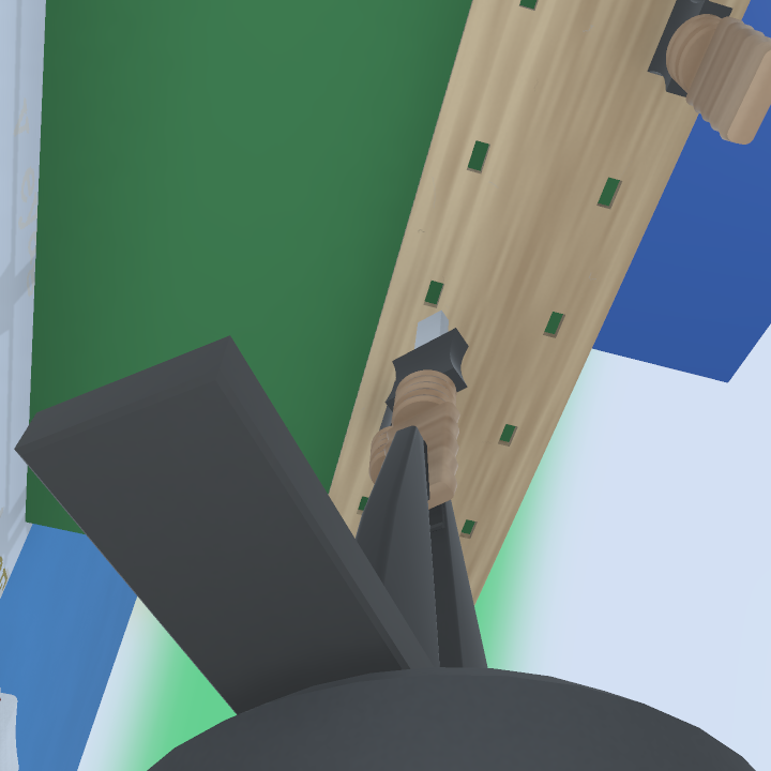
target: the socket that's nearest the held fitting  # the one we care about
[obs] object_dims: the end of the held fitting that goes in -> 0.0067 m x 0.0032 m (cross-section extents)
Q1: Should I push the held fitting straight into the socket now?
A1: Not yet. Swing the held fitting's rear end 3° right, pivoting on its tip. Twist it 42° counterclockwise, as seen from its rear end. Shift the held fitting 0.0035 m to the near side. Then slide it straight in.
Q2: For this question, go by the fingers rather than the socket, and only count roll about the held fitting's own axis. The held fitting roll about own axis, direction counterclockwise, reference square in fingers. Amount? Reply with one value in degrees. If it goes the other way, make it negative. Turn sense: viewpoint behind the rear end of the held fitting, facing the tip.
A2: 10
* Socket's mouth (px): [433, 294]
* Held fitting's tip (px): [433, 320]
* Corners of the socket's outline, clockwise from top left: [431, 280], [444, 283], [436, 308], [423, 304]
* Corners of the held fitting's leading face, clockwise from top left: [417, 322], [441, 309], [448, 319], [425, 332]
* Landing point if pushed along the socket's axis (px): [433, 307]
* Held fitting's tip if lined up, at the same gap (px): [434, 307]
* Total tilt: 3°
